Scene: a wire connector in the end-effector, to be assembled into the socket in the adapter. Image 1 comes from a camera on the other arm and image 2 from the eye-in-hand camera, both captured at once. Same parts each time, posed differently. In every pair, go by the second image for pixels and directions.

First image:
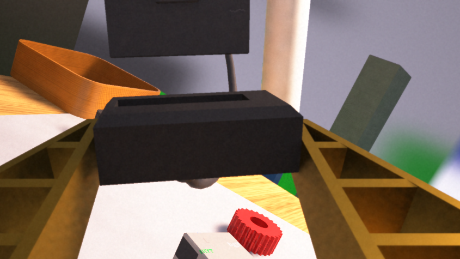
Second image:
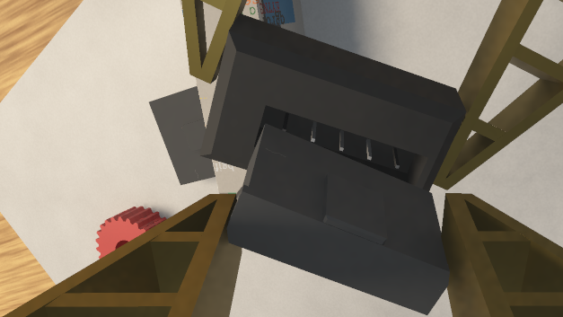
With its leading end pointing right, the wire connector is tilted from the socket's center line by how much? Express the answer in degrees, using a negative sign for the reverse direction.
0

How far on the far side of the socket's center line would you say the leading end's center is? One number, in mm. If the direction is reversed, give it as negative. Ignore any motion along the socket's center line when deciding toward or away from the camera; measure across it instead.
0.0

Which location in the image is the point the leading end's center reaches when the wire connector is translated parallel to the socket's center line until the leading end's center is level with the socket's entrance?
(341, 152)

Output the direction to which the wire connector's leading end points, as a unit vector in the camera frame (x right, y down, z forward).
[0.00, -0.57, 0.82]

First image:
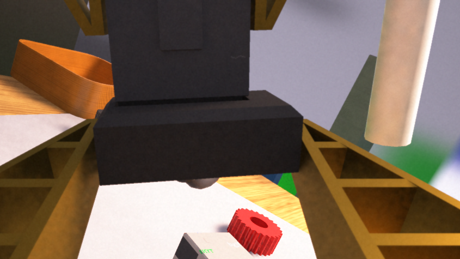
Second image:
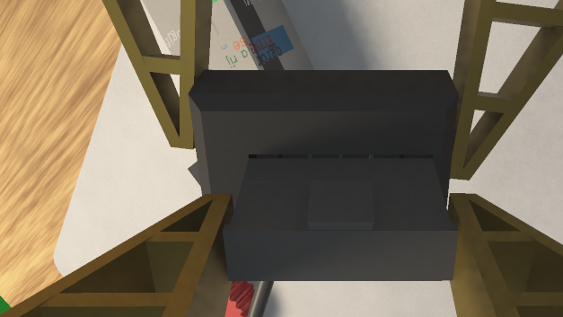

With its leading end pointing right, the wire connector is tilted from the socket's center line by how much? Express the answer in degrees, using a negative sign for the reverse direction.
0

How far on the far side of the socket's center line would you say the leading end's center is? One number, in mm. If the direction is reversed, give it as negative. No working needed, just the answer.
0.0

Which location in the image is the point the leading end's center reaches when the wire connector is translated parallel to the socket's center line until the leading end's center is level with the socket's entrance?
(340, 177)

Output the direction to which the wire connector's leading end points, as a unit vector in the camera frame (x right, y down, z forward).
[-0.01, -0.55, 0.83]

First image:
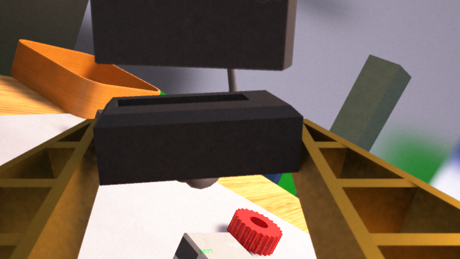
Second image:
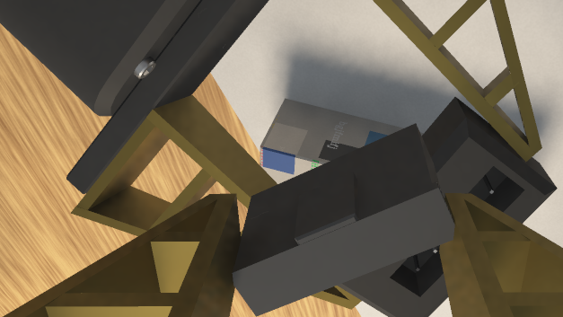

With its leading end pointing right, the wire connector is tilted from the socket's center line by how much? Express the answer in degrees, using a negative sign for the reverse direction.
1

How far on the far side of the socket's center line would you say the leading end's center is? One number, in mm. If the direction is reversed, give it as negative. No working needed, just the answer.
-23.4

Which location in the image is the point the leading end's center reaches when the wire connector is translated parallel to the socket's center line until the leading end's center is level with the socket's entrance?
(340, 154)

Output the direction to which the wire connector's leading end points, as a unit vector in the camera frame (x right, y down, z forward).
[-0.01, -0.55, 0.83]
